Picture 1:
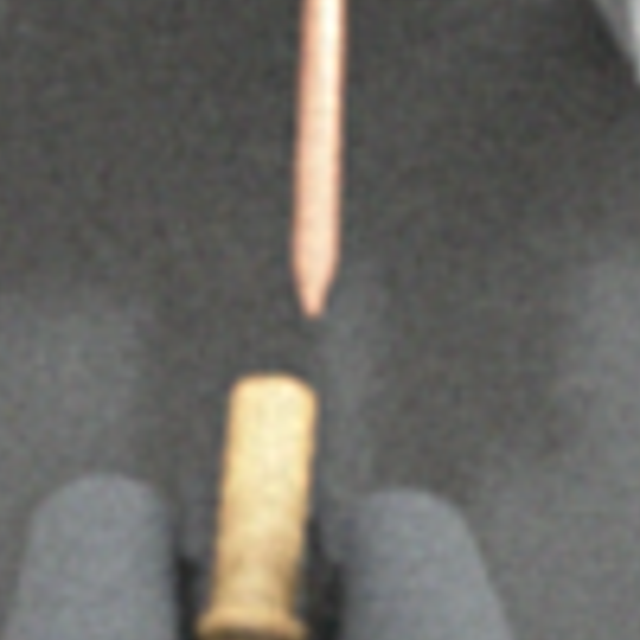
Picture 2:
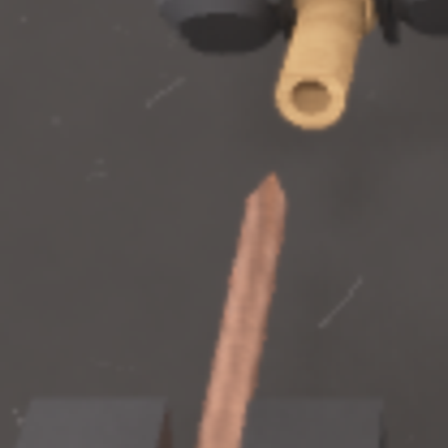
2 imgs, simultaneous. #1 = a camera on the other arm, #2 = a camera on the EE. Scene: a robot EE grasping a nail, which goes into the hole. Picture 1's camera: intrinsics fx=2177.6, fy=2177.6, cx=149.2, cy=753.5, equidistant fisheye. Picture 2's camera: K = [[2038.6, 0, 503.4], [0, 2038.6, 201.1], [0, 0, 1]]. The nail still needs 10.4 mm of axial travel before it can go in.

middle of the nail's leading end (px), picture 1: [312, 315]
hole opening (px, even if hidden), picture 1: [274, 398]
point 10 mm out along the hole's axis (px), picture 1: [283, 300]
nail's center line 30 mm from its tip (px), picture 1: [322, 54]
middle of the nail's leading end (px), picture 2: [273, 176]
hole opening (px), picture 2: [310, 97]
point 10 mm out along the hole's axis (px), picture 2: [297, 145]
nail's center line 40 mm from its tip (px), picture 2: [223, 431]
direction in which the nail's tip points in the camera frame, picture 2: [0.00, -0.51, 0.86]
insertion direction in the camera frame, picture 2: [0.04, -0.50, 0.86]
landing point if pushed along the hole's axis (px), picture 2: [287, 125]
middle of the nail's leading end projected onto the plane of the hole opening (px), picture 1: [302, 417]
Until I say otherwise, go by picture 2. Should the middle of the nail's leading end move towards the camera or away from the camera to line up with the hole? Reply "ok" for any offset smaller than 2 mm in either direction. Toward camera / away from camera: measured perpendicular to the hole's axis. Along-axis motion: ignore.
towards
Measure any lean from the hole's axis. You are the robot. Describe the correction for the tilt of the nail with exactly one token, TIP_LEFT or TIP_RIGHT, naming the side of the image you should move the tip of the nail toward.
TIP_RIGHT
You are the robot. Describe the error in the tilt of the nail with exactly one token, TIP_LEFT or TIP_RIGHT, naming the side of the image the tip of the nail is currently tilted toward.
TIP_LEFT
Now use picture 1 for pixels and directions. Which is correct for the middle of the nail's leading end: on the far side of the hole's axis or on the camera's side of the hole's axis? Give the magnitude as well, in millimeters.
far side, 3.0 mm
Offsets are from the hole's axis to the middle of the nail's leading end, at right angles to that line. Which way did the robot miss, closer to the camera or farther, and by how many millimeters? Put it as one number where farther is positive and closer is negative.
+3.0 mm
